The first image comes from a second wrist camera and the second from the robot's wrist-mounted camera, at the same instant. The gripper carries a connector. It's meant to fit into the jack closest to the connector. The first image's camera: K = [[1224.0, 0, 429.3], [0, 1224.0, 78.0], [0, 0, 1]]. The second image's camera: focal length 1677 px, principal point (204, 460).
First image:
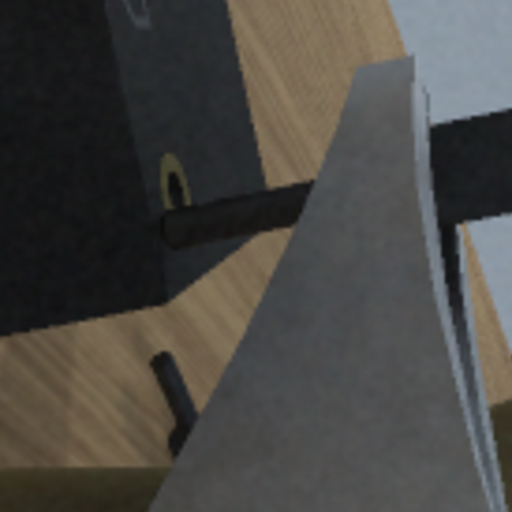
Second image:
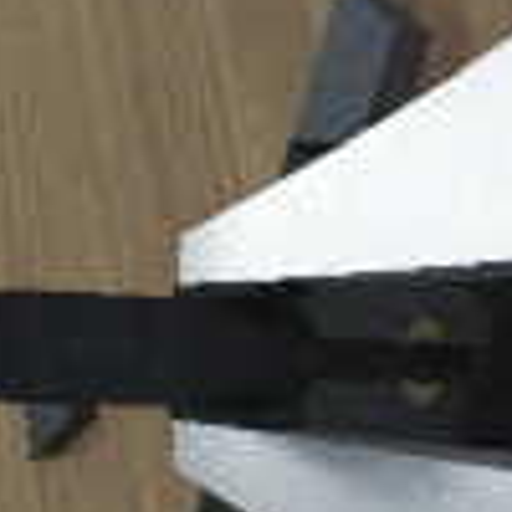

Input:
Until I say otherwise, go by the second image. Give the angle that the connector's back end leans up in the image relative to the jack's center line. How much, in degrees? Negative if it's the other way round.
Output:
0
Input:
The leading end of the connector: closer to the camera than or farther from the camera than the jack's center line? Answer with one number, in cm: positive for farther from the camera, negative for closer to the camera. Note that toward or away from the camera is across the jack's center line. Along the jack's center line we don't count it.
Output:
-0.67
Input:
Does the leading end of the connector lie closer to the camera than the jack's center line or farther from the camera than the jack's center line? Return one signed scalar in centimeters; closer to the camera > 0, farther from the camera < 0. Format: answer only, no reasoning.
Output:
0.67
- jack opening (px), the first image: (175, 193)
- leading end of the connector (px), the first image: (165, 231)
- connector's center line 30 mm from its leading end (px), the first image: (469, 169)
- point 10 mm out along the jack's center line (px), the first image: (270, 174)
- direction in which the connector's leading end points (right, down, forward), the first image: [-0.97, 0.20, 0.09]
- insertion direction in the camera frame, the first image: [-0.97, 0.20, 0.09]
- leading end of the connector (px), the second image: (459, 363)
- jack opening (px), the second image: (422, 361)
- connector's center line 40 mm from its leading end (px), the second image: (65, 347)
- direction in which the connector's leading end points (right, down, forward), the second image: [0.91, 0.01, 0.42]
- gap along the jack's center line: 0.01 cm
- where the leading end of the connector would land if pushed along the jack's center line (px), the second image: (460, 363)
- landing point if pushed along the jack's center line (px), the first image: (163, 231)
